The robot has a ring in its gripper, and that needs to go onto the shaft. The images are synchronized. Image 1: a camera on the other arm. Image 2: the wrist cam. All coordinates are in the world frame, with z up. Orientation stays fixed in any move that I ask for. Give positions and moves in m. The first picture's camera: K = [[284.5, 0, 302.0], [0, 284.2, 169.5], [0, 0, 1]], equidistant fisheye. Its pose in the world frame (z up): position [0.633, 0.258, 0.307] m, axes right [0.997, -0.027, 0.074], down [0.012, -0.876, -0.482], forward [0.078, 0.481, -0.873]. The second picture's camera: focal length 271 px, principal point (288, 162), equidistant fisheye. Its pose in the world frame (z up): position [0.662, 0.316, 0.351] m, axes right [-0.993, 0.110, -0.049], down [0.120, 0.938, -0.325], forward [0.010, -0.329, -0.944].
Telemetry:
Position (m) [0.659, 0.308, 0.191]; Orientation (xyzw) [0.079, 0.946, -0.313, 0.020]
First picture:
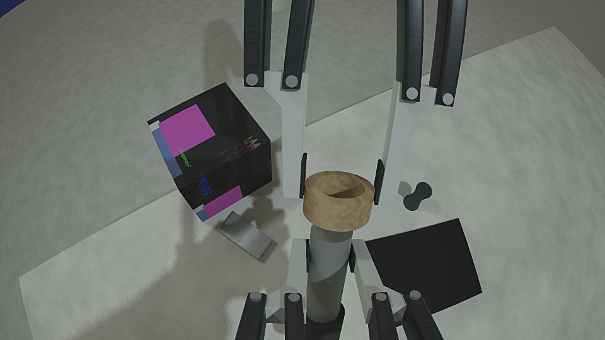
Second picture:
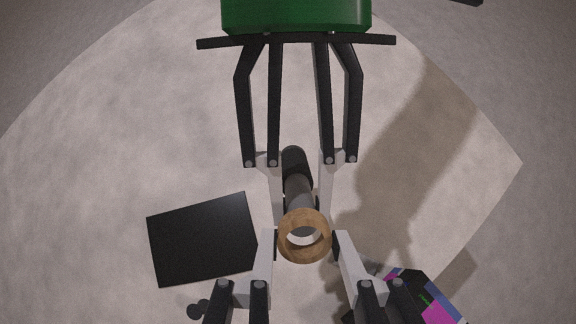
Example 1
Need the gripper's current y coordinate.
0.308 m
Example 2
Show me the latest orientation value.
[0.079, 0.946, -0.313, 0.020]
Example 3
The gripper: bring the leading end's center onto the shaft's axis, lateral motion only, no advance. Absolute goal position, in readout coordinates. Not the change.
[0.659, 0.311, 0.188]
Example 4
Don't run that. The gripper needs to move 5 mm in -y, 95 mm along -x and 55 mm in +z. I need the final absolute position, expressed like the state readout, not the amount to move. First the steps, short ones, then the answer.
Now at [0.659, 0.308, 0.191]
Move by [-0.095, -0.005, 0.055]
x: 0.659 - 0.095 = 0.564
y: 0.308 - 0.005 = 0.303
z: 0.191 + 0.055 = 0.246
=> [0.564, 0.303, 0.246]
